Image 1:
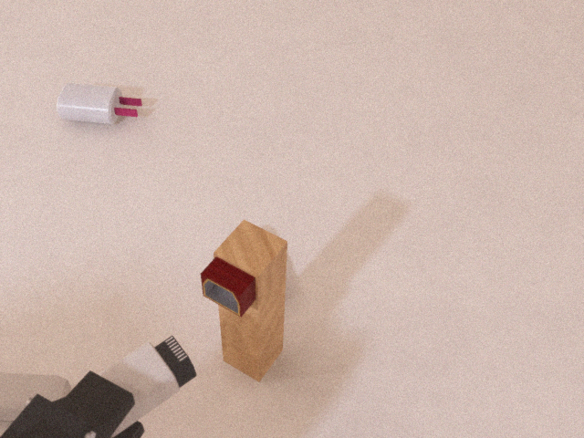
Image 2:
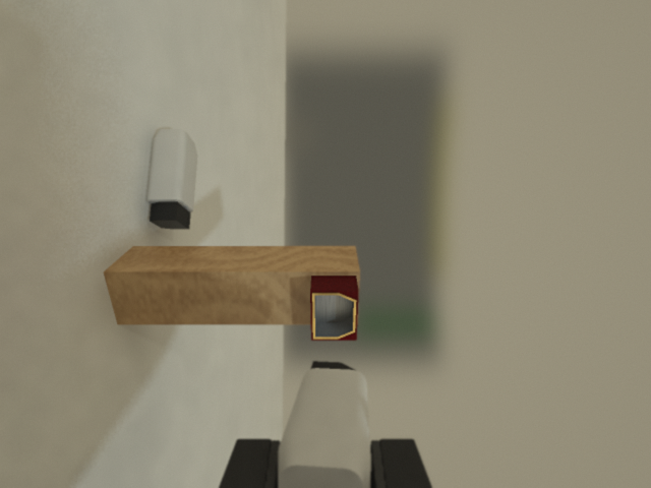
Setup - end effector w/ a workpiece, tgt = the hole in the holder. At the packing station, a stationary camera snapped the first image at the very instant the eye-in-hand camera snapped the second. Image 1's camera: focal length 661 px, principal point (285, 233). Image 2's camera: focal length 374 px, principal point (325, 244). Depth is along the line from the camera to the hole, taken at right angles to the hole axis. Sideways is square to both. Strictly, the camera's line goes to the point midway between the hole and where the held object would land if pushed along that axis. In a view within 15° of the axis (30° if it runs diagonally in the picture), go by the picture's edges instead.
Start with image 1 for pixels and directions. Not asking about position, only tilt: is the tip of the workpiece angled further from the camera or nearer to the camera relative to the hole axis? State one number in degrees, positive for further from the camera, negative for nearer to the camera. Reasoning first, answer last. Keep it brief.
If it were straight, the workpiece would be seen about 70° from end-on
It's seen about 83° from end-on
Its back end leans 83 - 70 = 13° further from the camera, so its tip points nearer to the camera
Answer: -13
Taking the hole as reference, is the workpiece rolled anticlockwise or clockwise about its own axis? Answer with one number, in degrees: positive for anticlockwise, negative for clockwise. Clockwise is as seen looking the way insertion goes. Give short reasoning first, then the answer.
Across its tip, its midline runs from (171, 338) to (194, 368)
Matched to the hole, that would run from (171, 338) to (194, 368)
So it's rolled about 0°
Answer: 0
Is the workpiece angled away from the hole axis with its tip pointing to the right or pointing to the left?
Right
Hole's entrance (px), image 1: (221, 295)
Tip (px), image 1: (183, 353)
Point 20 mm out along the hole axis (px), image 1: (193, 327)
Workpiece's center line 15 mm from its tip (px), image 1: (152, 373)
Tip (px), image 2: (336, 391)
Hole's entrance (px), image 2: (334, 316)
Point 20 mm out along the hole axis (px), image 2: (335, 352)
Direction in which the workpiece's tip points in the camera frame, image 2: [0.09, -0.07, 0.99]
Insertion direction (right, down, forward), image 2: [0.00, -0.40, 0.92]
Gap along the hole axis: 32.5 mm
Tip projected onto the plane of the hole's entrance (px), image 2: (333, 325)
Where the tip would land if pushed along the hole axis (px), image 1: (228, 299)
